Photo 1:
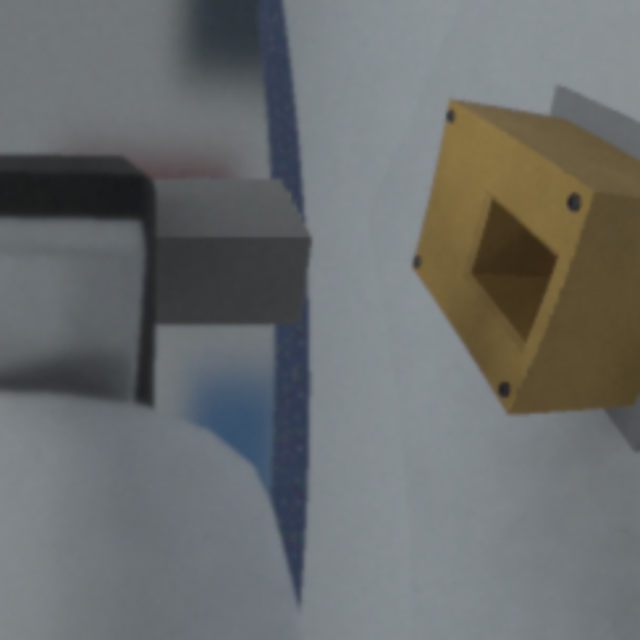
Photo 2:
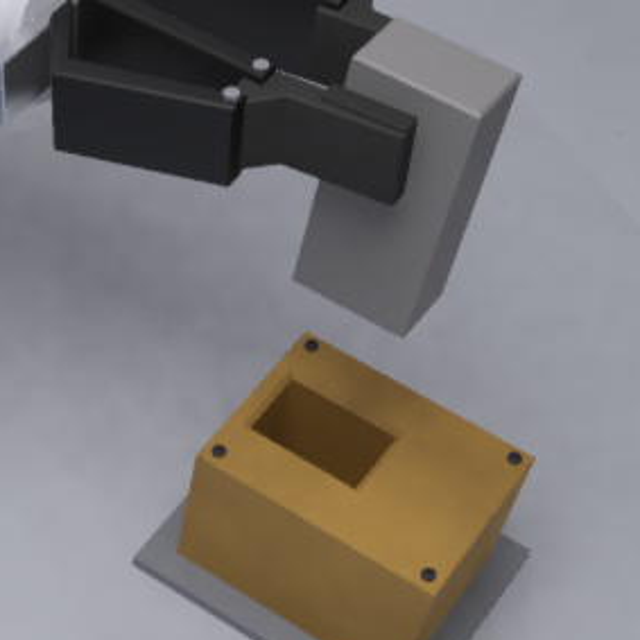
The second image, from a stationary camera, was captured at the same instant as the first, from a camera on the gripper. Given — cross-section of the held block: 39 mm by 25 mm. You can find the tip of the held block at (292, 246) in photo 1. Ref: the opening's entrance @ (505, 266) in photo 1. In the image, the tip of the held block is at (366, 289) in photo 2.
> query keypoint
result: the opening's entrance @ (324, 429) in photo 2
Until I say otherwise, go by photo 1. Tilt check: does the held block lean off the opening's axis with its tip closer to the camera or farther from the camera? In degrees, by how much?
Closer, 1°
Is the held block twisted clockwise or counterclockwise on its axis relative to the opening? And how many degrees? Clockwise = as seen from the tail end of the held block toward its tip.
0°
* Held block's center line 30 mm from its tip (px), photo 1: (185, 246)
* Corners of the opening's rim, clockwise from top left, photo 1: (487, 197), (553, 257), (521, 343), (465, 273)
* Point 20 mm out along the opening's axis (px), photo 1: (452, 263)
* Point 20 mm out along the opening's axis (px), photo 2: (335, 391)
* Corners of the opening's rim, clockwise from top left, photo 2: (293, 375), (398, 434), (356, 485), (250, 424)
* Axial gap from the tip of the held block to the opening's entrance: 71 mm
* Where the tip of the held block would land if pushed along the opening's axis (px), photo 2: (323, 433)
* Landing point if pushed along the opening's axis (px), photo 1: (506, 259)
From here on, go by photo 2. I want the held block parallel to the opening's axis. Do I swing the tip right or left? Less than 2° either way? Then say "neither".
neither
